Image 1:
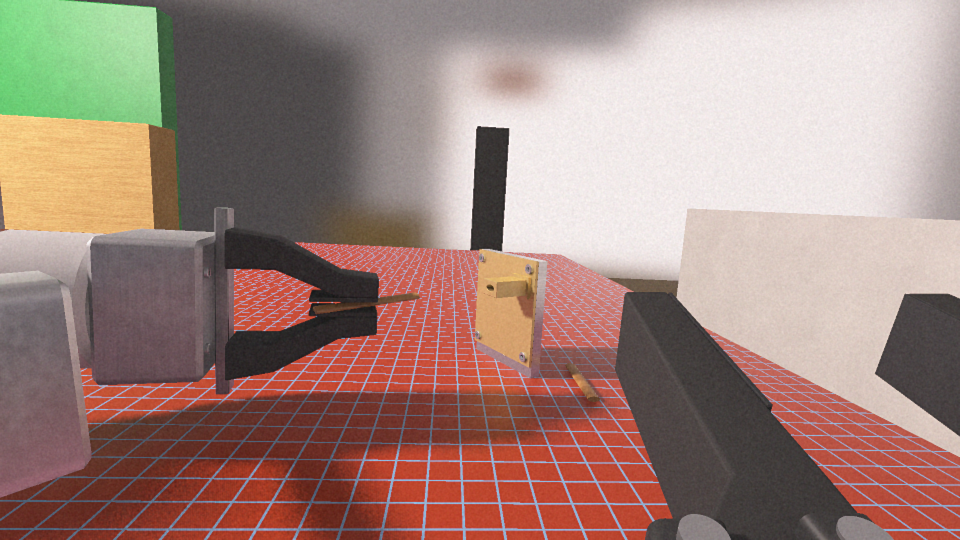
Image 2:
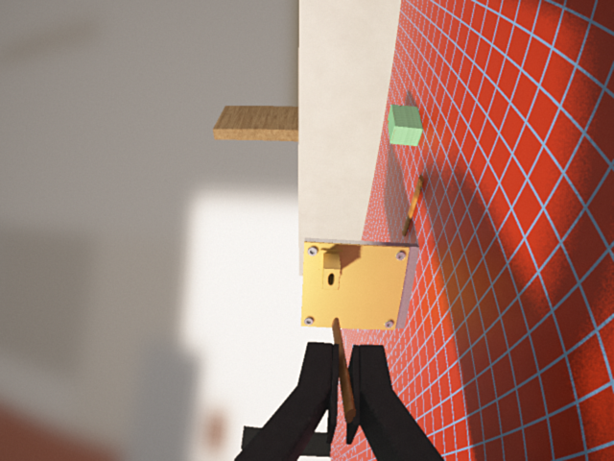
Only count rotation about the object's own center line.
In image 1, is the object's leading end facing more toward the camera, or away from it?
Away

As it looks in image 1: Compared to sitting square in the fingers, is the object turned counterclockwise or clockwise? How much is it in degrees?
Clockwise, 6.2°

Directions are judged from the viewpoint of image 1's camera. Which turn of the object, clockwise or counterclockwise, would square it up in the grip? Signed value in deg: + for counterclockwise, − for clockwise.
6.2

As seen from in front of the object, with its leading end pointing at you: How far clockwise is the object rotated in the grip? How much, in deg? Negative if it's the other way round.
-6.2
